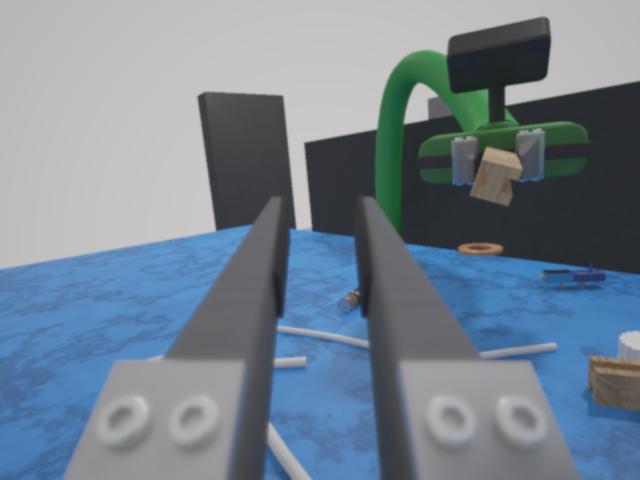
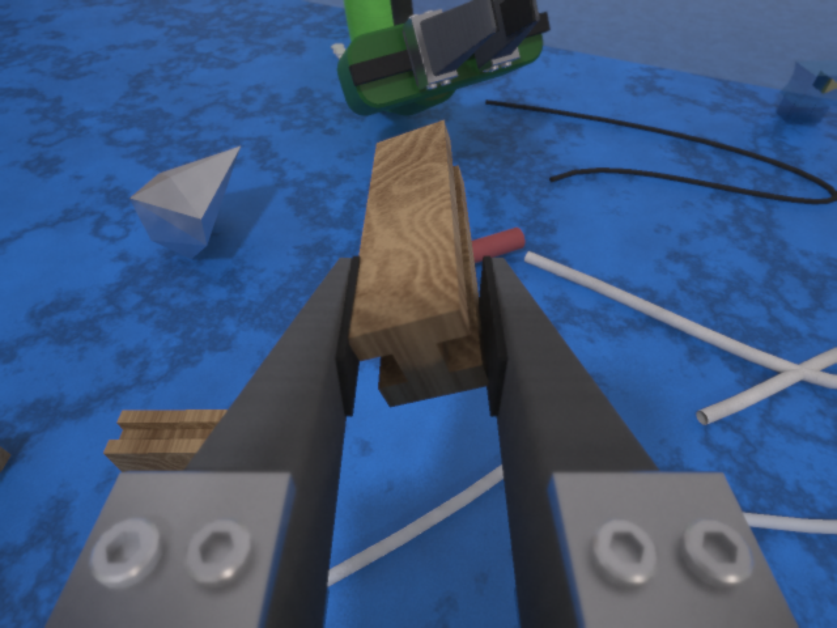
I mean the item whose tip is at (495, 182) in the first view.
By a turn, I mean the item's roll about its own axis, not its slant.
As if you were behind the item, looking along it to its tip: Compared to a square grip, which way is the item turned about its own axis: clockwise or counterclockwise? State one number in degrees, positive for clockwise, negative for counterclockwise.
-19
